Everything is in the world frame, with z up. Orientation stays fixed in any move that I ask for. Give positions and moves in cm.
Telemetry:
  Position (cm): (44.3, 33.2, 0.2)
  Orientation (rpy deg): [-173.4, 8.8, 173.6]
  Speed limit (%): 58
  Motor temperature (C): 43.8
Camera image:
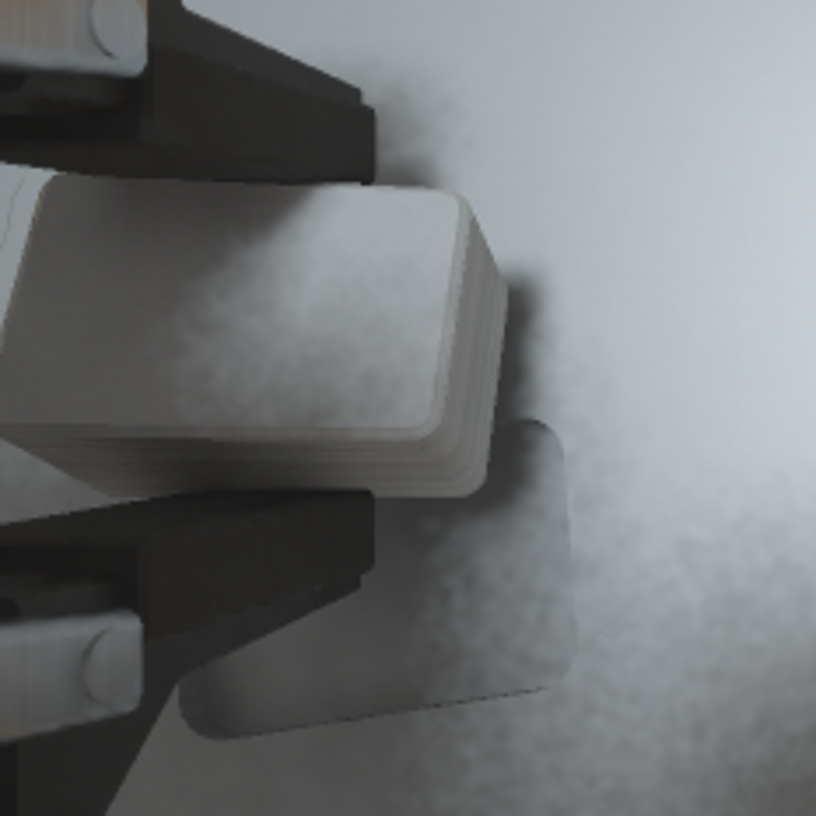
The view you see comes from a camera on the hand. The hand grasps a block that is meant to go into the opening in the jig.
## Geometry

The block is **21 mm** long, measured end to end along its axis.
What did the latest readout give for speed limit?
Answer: 58%
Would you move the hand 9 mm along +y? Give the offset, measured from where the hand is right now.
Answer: (0.0, 0.9, 0.0)
